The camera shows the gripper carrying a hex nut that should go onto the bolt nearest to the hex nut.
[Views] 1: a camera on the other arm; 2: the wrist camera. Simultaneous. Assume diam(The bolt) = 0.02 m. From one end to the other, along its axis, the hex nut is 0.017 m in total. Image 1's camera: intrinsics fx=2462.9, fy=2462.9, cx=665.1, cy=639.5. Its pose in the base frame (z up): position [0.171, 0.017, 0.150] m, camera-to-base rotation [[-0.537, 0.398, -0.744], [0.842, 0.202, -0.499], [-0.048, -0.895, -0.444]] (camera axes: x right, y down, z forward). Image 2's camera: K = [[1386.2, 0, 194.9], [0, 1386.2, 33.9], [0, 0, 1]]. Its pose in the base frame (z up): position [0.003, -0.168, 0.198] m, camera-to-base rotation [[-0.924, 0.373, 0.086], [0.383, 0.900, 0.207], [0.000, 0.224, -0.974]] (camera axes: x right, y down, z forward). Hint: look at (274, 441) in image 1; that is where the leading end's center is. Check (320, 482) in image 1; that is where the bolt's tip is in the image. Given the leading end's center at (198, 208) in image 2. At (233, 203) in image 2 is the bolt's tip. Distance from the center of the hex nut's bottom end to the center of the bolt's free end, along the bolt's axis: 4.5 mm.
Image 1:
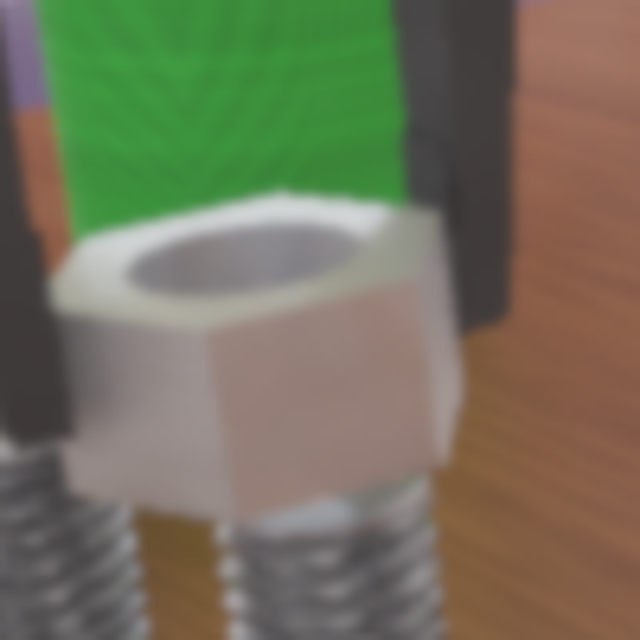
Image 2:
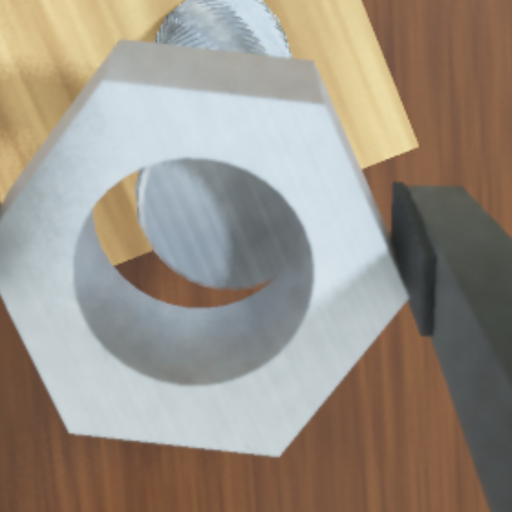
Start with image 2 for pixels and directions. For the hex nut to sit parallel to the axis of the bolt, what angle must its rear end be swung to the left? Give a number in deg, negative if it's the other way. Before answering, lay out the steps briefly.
Leading end at (198, 208)
10 mm back along its center line: (195, 244)
If it were straight, that would be at (199, 247)
The difference has a component of 3.2 px to the left
At about 11.07 px/mm, that's 3.2 / 11.07 = 0.3 mm
Its rear end leans asin(0.3 / 10) = 2° that way, so its leading end points to the right
=> -2
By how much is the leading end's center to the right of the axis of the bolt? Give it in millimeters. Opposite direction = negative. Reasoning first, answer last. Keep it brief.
Leading end at (198, 208), bolt at (233, 203)
Gap along the axis ≈ 4.5 mm
Pushed straight on, it lands at (198, 193)
Its miss has a component of 34.1 px to the left
Scale that way ≈ 9.94 px/mm
Offset = 34.1 / 9.94 = 3.4 mm
=> -3.4
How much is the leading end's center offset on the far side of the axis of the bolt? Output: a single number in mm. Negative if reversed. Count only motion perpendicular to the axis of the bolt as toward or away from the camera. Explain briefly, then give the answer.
Image 2: leading end at (198, 208), bolt at (233, 203)
Image 1: leading end at (274, 441), bolt at (320, 482)
Let g be the gap along the axis, d the offset away from image 2's camera, and s the offset to the right in image 2
s ≈ -3.4 mm
In image 2 it looks 0.2 mm out along the axis: 0.34 g + 0.94 d + 0.03 s = 0.2
In image 1 it looks 4.0 mm out along the axis: 0.93 g - 0.33 d + 0.18 s = 4.0
Solving: g = 4.5 mm, d = -1.3 mm
=> -1.3
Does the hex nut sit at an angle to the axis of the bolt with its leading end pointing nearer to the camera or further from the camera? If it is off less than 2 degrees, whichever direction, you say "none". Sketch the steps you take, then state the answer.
Leading end at (198, 208)
10 mm back along its center line: (195, 244)
If it were straight, that would be at (199, 247)
The difference has a component of 2.2 px nearer to the camera
At about 10.41 px/mm, that's 2.2 / 10.41 = 0.2 mm
Its rear end leans asin(0.2 / 10) = 1° that way, so its leading end points further from the camera
=> none
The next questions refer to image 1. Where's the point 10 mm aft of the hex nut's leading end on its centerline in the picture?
(256, 335)
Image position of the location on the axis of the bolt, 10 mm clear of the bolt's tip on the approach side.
(308, 377)
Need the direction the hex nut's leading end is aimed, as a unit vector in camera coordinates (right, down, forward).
[0.08, 0.89, 0.44]
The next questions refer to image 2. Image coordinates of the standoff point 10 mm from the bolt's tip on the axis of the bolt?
(236, 240)
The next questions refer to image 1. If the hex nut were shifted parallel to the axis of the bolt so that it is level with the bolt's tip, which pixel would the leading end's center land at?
(280, 488)
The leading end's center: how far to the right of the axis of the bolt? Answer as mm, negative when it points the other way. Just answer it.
-3.6
